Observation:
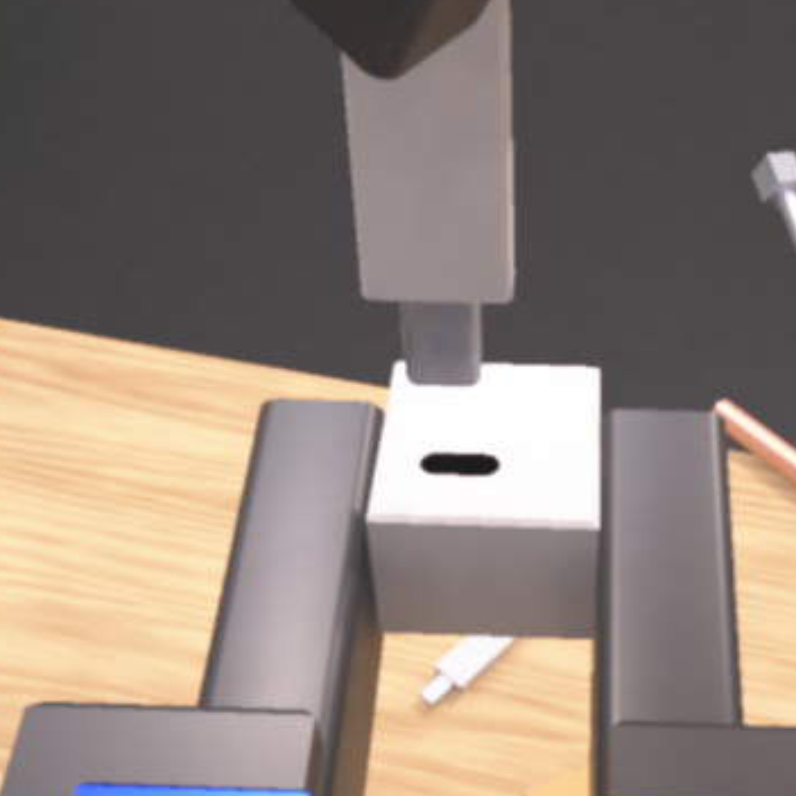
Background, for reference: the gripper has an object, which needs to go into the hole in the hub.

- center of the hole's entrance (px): (460, 464)
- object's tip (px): (443, 379)
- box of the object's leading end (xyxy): [405, 370, 481, 388]
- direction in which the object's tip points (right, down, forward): [-0.02, 0.72, 0.69]
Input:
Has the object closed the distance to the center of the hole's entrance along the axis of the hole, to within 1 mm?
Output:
no
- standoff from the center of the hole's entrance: 9.2 mm
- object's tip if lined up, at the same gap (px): (456, 386)
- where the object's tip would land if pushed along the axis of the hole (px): (448, 457)
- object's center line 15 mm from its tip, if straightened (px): (435, 231)
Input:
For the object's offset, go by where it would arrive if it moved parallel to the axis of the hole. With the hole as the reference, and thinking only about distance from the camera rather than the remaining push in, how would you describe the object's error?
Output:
Further from the camera than the target
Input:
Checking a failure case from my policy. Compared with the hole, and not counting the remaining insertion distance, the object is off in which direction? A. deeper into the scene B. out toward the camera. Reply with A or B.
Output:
A
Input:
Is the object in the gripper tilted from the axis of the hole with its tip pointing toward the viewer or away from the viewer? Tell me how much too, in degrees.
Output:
2° toward
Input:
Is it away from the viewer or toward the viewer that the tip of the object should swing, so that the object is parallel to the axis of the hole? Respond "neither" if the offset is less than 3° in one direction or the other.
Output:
neither
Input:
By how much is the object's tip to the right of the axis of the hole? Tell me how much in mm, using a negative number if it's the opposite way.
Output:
-1.1
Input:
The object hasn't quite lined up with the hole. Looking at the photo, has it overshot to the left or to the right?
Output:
It has overshot to the left.
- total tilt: 2°
